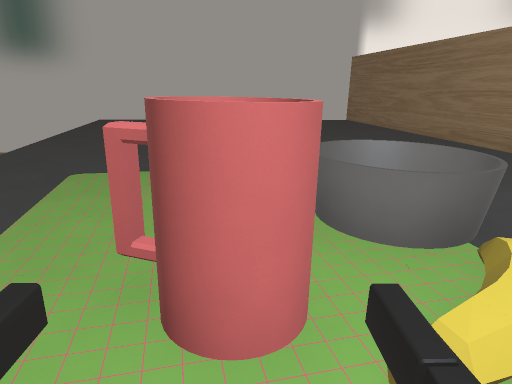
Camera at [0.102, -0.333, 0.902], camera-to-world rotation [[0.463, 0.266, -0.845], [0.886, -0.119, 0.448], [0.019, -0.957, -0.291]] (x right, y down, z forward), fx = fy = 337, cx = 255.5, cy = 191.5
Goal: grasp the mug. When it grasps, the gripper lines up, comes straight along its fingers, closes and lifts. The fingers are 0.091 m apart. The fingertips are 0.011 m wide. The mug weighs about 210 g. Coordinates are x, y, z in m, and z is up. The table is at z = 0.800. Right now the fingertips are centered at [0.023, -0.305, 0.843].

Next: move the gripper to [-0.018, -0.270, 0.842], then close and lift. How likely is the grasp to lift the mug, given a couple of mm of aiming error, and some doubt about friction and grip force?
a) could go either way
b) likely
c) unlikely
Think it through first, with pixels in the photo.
Open fingertips: [147, 233] and [356, 234]
Their height above the table: 0.042 m
Way in: clear.
The fingers overlap it by 0.028 m from their tips.
Width at the pads: 0.067 m
Once gripped, the pads press on it about 10° from head-on.
Weight: about 210 g
Center of mass: [221, 221]
The pads can hold that.
Answer: b
